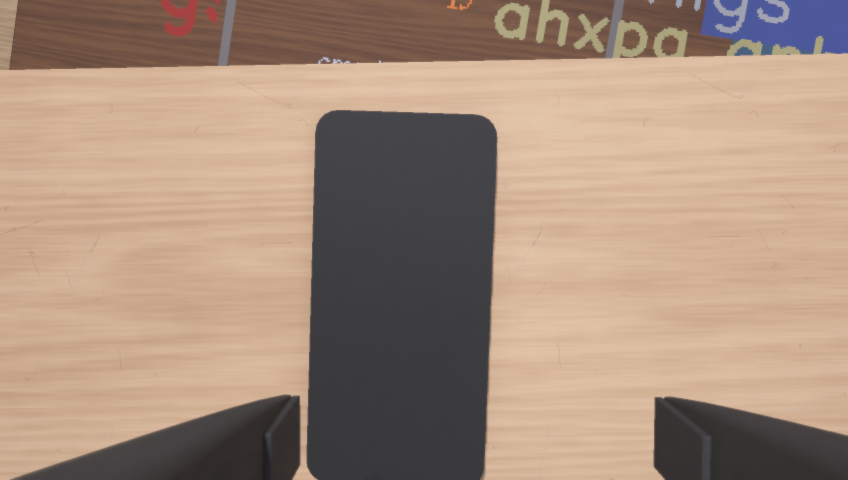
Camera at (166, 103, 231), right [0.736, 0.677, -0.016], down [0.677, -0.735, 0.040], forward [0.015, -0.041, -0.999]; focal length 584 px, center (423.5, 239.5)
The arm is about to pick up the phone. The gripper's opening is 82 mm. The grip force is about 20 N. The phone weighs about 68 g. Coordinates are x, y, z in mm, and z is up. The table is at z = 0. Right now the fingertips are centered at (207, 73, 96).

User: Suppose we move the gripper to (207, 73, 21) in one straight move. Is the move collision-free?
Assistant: Yes.

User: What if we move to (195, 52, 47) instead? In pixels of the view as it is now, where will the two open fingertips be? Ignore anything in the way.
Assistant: (262, 395) and (520, 396)

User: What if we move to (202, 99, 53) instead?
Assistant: (375, 305) and (644, 306)
